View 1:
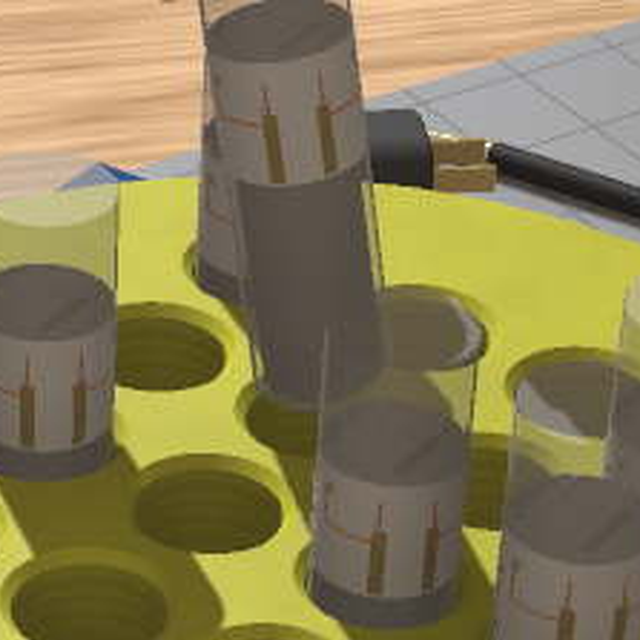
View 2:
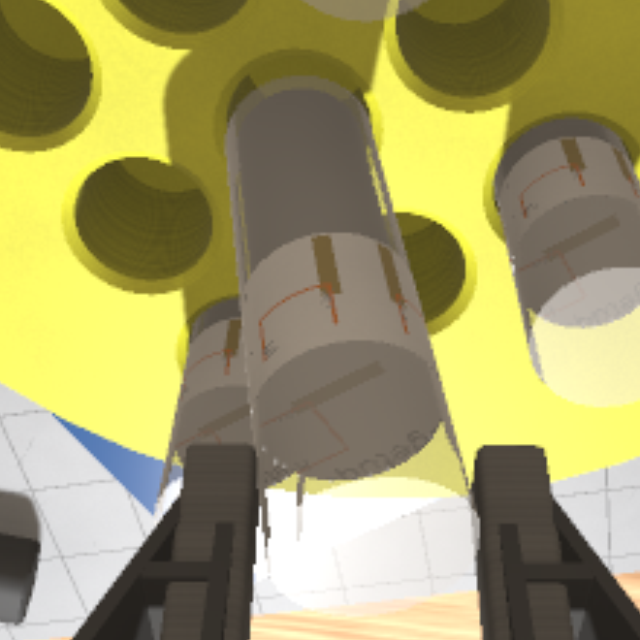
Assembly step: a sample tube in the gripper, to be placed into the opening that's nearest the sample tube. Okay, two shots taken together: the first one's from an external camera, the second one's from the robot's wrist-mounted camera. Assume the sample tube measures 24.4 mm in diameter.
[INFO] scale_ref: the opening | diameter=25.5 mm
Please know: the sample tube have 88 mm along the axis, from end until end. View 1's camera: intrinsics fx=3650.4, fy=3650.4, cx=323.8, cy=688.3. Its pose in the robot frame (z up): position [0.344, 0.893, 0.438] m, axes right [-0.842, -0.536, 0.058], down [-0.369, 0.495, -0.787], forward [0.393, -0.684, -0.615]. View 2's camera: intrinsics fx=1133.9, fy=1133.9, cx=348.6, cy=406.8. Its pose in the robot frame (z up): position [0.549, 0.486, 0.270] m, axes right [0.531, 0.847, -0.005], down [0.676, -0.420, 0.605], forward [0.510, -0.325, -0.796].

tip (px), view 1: (324, 378)
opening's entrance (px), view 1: (318, 411)
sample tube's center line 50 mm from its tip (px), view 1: (289, 117)
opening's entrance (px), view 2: (298, 132)
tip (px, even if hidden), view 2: (298, 139)
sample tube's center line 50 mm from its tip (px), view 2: (334, 333)
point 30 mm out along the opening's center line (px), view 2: (290, 213)
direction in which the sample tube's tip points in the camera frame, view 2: [-0.13, -0.69, 0.71]
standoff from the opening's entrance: 8.4 mm
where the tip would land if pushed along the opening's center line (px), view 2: (300, 119)
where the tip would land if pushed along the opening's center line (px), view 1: (322, 419)
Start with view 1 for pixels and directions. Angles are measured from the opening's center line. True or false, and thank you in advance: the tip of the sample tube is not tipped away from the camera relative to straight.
True
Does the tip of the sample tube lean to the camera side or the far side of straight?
It leans to the camera side, by 3°.
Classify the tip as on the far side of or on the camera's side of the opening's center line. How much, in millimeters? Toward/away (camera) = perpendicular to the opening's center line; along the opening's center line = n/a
camera's side, 2.2 mm
